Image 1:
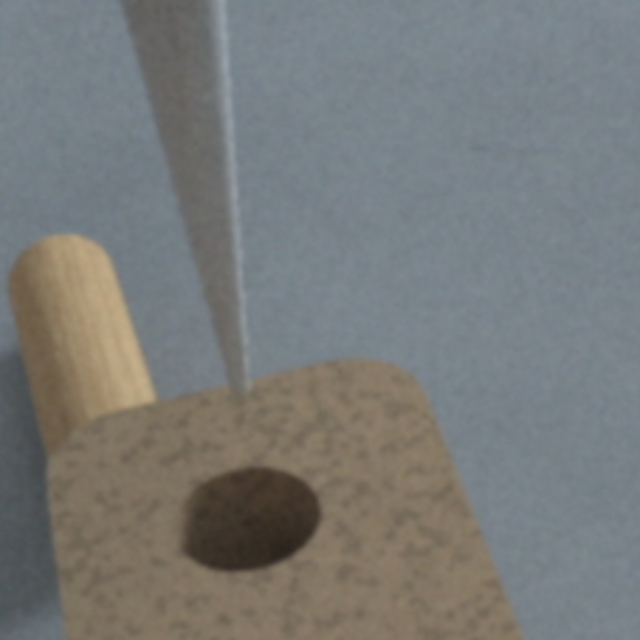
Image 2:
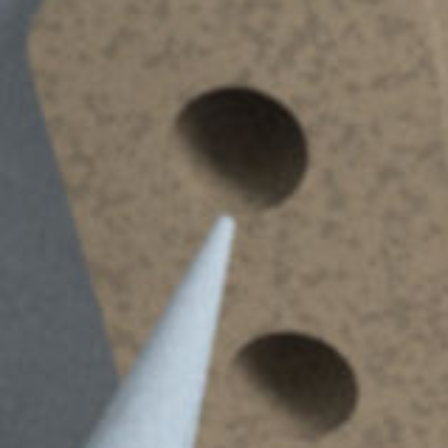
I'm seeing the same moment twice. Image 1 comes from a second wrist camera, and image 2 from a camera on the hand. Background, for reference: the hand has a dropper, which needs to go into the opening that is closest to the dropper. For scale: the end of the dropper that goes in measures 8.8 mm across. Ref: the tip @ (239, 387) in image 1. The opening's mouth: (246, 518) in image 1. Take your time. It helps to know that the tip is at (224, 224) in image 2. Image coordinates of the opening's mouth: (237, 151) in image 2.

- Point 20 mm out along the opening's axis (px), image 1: (216, 356)
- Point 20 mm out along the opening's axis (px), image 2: (201, 245)
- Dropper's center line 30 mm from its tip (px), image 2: (156, 408)
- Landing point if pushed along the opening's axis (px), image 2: (251, 150)
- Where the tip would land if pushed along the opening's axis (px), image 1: (261, 515)

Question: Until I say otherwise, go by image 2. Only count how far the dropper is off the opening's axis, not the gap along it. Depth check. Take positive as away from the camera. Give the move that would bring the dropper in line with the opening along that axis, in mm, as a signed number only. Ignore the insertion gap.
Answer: +0.7

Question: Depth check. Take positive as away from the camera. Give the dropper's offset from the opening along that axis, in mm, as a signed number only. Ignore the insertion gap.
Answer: -0.7

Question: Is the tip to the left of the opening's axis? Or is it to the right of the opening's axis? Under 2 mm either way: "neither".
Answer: neither

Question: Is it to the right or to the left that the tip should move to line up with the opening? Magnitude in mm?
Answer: Left, 1.3 mm

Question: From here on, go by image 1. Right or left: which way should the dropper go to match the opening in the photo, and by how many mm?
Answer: Left, 1.5 mm

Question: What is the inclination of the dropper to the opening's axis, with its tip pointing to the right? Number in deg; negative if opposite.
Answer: 0.0
